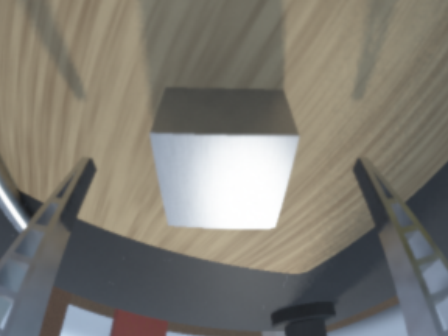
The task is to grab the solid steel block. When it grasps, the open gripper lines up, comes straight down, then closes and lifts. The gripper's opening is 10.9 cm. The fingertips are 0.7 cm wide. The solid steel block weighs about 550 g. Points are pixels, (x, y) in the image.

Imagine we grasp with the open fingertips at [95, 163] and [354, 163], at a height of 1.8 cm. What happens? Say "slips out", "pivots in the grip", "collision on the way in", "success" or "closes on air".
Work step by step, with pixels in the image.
Way in: clear.
The fingers overlap it by 1.0 cm from their tips.
Width at the pads: 4.6 cm
Once gripped, the pads press on it head-on.
Weight: about 550 g
Center of mass: [223, 163], 0.1 cm horizontally from the middle of where it's gripped
The pads can hold that.
Answer: success
